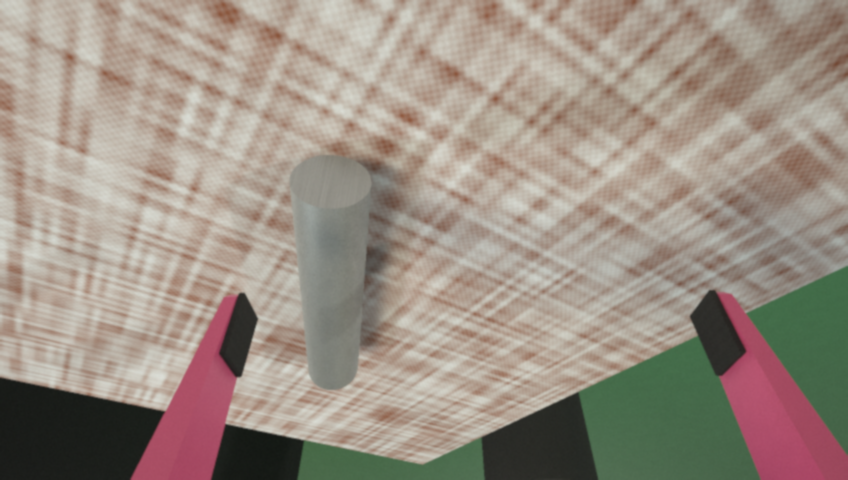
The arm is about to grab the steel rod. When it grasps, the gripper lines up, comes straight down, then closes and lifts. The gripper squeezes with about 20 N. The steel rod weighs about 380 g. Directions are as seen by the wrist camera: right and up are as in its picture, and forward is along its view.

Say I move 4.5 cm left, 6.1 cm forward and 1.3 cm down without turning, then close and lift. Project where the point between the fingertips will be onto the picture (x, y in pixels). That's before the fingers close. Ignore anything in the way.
(335, 316)

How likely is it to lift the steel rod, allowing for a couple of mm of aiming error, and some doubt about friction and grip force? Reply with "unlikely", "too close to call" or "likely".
unlikely
